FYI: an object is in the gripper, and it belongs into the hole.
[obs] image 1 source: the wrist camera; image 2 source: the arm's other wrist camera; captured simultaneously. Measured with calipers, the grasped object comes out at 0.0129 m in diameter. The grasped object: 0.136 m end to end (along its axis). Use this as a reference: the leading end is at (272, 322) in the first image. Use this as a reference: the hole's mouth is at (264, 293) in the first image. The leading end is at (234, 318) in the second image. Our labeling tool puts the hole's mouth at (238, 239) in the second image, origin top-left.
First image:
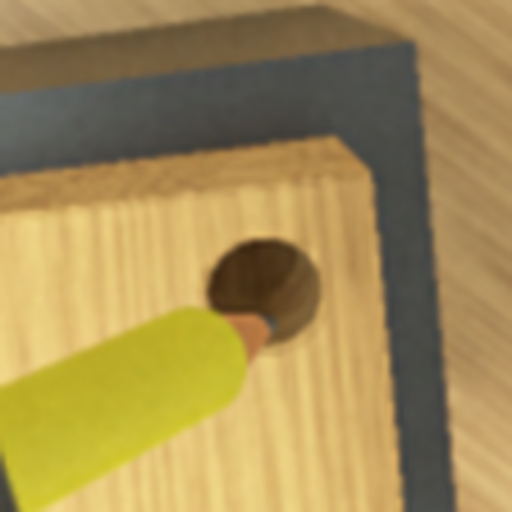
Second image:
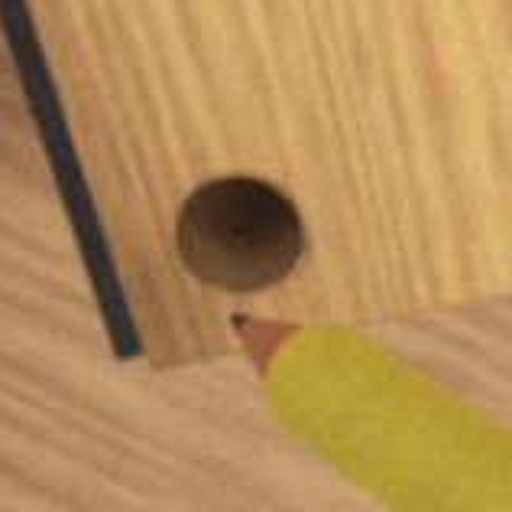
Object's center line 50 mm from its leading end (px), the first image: (84, 415)
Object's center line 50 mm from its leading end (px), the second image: (444, 467)
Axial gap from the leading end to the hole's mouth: 23 mm
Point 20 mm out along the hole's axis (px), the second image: (226, 300)

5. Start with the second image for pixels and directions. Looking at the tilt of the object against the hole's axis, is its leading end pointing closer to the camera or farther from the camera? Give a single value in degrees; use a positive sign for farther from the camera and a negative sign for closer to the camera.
10

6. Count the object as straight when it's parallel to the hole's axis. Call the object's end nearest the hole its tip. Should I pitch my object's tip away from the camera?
No.

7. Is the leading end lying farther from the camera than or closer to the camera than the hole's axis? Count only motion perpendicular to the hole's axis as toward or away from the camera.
Farther
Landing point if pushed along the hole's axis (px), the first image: (257, 286)
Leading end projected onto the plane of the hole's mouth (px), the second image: (248, 246)

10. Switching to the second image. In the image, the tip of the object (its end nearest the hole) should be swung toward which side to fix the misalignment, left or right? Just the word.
right

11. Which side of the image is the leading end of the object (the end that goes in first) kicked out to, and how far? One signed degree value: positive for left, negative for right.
25°
